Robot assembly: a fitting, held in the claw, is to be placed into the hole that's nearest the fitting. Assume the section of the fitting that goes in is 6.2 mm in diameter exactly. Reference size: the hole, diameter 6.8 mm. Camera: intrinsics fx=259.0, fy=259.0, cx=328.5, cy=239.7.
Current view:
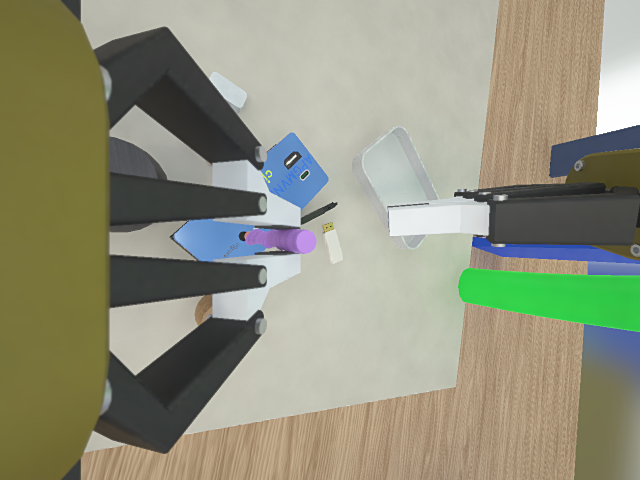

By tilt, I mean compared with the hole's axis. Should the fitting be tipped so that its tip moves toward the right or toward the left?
Its tip should move toward the right.
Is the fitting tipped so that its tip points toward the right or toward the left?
Its tip points toward the left.
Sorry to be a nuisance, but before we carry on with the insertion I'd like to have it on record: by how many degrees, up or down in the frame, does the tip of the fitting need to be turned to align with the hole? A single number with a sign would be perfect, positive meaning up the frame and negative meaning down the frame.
-2°
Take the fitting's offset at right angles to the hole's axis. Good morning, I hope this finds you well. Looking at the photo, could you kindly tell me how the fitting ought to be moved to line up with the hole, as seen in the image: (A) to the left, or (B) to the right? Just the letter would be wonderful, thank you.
B
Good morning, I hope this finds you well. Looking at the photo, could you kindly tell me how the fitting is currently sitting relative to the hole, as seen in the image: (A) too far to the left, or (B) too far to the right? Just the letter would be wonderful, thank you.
A
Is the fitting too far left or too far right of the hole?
left
